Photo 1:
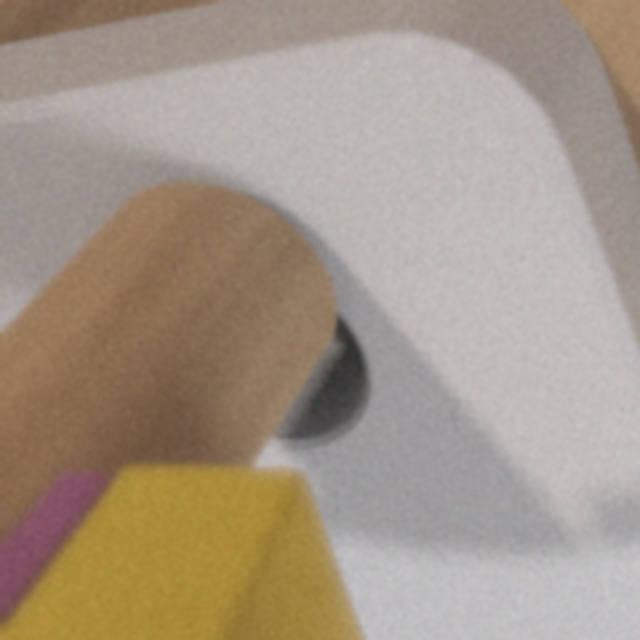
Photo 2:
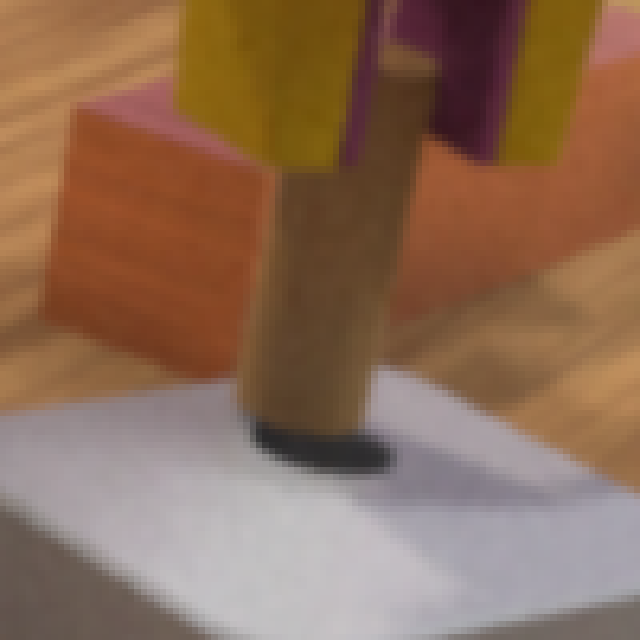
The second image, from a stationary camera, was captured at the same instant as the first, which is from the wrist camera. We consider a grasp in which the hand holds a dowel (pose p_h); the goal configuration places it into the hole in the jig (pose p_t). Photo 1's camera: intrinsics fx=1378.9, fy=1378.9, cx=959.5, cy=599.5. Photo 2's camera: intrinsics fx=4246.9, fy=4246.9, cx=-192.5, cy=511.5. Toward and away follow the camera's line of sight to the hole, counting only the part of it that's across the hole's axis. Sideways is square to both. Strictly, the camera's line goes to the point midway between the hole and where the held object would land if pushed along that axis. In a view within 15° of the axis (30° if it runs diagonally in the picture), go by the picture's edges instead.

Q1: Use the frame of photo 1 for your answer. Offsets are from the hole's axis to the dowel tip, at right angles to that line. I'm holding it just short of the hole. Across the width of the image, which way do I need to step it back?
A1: To the right.
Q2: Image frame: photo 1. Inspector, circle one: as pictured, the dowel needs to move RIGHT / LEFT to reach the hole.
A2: Right
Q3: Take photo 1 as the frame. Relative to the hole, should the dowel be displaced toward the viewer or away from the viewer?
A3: Away from the viewer
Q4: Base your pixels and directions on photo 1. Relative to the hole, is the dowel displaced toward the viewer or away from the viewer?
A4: Toward the viewer
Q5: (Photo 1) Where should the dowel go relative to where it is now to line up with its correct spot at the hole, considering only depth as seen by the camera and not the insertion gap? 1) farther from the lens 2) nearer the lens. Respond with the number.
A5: 1
